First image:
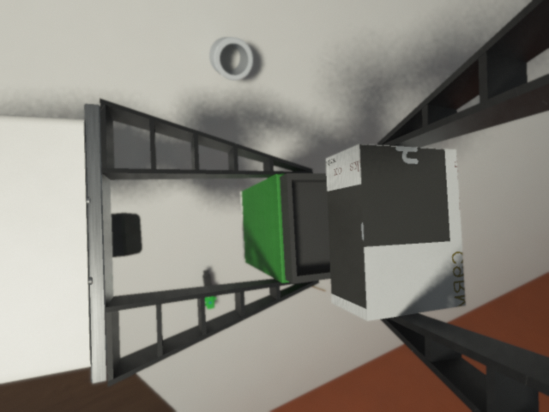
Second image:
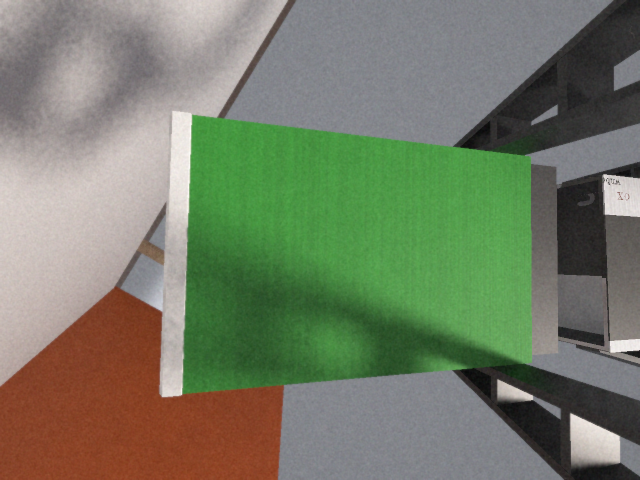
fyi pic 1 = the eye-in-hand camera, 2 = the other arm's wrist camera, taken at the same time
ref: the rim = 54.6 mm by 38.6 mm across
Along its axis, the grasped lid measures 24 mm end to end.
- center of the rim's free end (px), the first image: (324, 225)
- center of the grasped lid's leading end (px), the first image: (372, 227)
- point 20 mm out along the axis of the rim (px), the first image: (345, 226)
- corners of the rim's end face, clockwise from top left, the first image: (286, 173), (353, 173), (360, 275), (292, 283)
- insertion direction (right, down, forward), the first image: [-0.31, 0.06, 0.95]
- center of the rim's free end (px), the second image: (505, 257)
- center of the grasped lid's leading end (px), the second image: (547, 261)
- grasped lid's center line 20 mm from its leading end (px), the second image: (585, 262)
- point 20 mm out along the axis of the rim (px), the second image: (550, 258)
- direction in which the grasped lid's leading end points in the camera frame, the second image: [-0.96, -0.03, -0.29]
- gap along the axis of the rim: 28.6 mm
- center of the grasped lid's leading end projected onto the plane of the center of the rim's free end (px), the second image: (487, 260)
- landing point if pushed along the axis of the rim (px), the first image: (339, 227)
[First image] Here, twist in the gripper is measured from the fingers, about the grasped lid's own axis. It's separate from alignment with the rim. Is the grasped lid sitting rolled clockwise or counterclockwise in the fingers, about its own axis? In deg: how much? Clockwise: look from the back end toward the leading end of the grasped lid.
counterclockwise, 3°
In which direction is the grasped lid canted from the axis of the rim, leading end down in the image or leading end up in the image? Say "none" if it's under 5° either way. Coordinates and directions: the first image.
none
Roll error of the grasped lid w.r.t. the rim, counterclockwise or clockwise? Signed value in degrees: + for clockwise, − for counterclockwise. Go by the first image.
1
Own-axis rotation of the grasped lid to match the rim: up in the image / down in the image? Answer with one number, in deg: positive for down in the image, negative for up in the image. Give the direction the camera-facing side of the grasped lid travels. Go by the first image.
1
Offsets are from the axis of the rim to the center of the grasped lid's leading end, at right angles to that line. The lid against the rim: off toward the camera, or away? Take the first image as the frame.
away
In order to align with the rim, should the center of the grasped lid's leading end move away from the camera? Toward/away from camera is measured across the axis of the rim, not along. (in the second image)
no
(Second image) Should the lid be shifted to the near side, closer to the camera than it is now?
Yes
